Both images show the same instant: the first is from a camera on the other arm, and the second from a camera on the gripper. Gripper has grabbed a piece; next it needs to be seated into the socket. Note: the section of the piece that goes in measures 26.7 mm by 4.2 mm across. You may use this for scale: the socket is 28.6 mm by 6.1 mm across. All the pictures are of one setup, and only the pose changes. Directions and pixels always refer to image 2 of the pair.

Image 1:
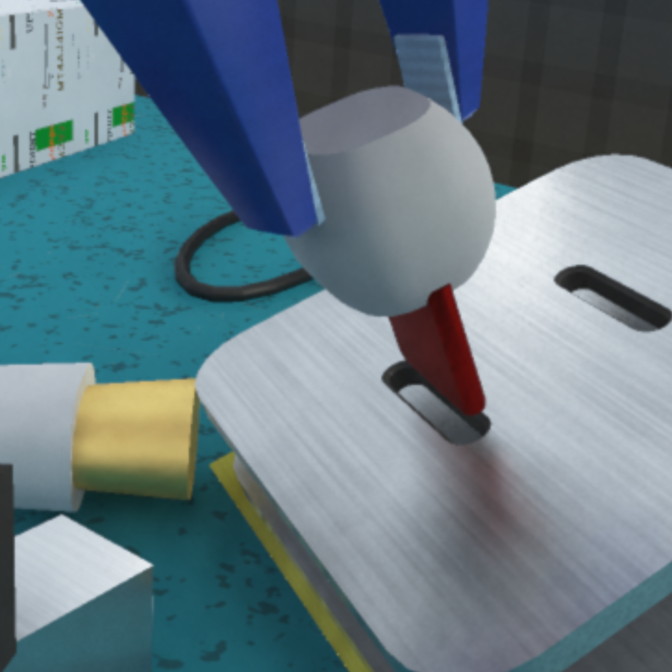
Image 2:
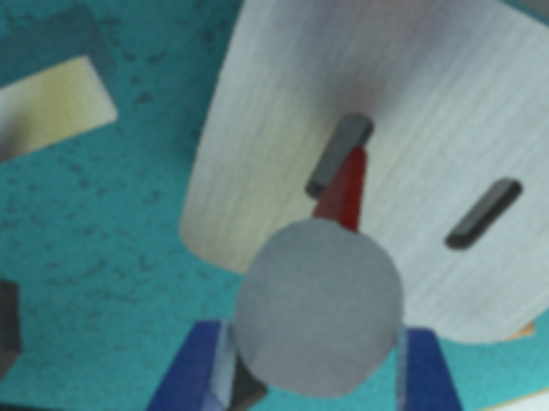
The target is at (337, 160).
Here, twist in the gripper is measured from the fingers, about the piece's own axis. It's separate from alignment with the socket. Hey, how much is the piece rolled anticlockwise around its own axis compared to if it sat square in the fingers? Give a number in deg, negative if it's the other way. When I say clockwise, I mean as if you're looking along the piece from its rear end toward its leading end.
-25
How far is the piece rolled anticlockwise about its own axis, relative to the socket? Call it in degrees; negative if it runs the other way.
-2
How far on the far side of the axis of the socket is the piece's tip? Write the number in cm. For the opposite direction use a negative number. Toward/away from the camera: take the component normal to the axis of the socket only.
0.27
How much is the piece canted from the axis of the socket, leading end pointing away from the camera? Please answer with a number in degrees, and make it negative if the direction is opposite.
0
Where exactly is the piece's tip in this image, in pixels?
(338, 183)
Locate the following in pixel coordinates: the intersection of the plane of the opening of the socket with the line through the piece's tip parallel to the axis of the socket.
(341, 169)
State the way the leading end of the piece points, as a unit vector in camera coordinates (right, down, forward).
[0.10, -0.84, 0.53]

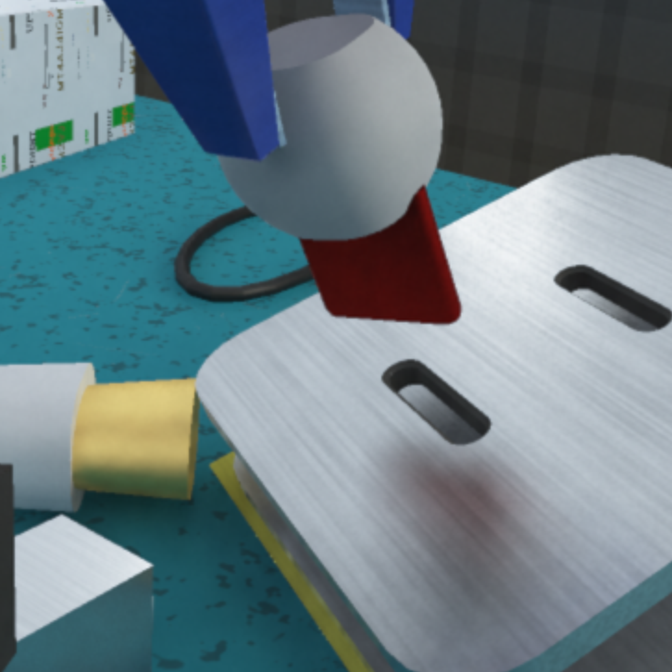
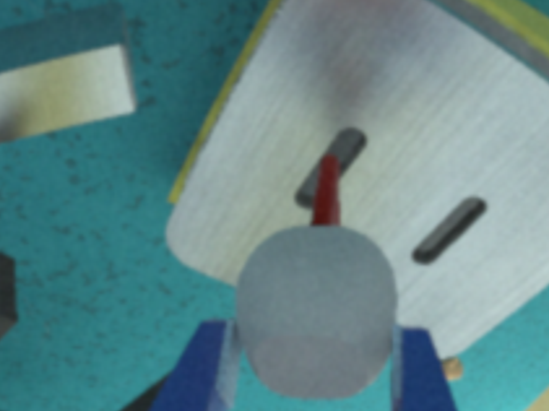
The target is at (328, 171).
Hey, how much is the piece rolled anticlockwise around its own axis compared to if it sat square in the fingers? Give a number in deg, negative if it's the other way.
0
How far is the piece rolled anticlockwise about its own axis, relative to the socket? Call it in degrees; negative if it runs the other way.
32
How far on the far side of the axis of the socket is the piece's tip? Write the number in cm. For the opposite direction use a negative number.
-0.43
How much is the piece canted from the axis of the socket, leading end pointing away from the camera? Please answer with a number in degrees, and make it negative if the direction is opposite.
0
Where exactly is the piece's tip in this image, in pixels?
(331, 198)
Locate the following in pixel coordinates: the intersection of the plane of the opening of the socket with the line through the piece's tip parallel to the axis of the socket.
(336, 158)
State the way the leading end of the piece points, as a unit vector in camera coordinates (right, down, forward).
[0.05, -0.77, 0.63]

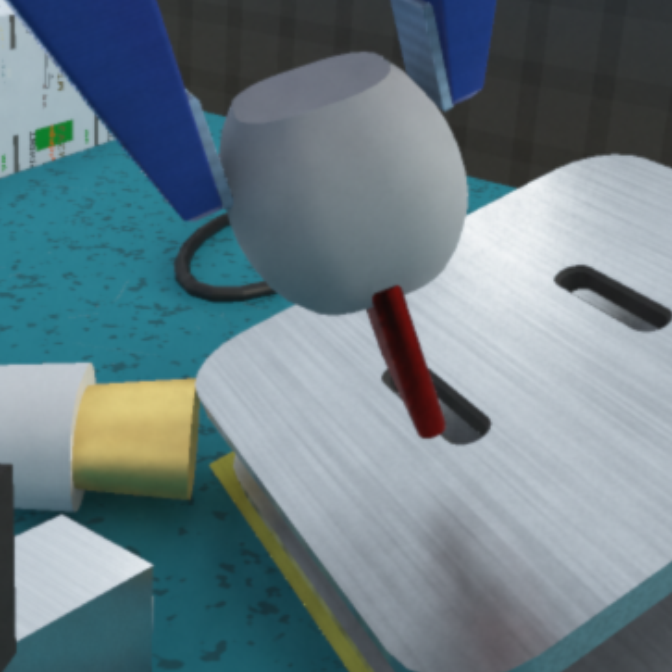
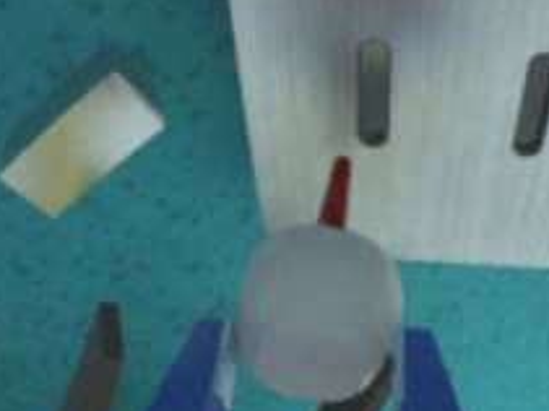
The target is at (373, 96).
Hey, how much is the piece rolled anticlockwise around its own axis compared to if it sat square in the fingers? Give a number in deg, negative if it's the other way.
-14
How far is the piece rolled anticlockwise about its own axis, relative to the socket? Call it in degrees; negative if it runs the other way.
-14
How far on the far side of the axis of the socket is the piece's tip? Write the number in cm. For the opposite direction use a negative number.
1.88
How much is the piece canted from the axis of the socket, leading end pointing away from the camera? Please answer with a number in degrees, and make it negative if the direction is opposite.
2
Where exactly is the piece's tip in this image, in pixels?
(332, 198)
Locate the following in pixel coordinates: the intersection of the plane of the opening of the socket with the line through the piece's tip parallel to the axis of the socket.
(338, 155)
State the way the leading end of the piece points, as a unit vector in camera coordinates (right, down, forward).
[0.05, -0.77, 0.63]

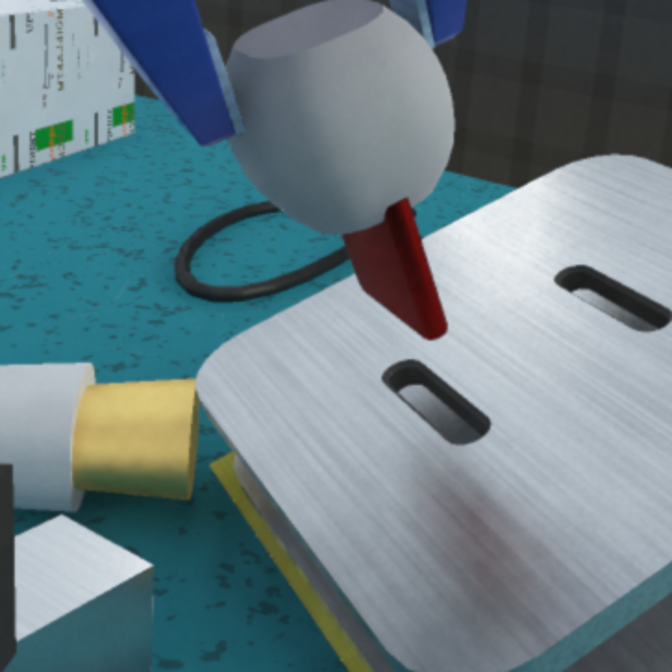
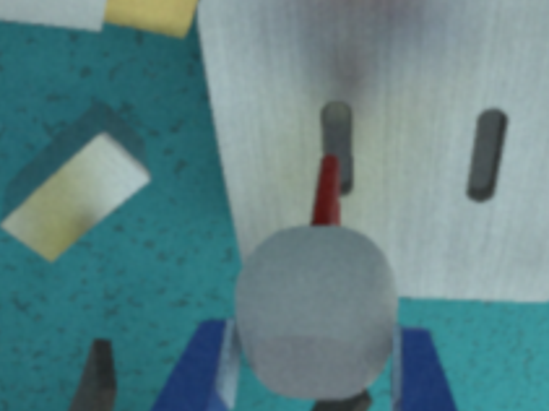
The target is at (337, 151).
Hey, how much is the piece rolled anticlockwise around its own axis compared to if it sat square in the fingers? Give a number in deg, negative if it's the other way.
0
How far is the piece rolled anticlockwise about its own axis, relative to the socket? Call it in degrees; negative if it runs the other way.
0
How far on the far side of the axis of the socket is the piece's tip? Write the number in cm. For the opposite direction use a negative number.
0.00
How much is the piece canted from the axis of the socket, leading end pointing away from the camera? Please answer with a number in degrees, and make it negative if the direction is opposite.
0
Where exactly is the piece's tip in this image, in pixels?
(331, 198)
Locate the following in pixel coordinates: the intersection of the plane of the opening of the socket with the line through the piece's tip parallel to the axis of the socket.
(337, 151)
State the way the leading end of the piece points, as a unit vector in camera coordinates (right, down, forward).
[0.05, -0.77, 0.63]
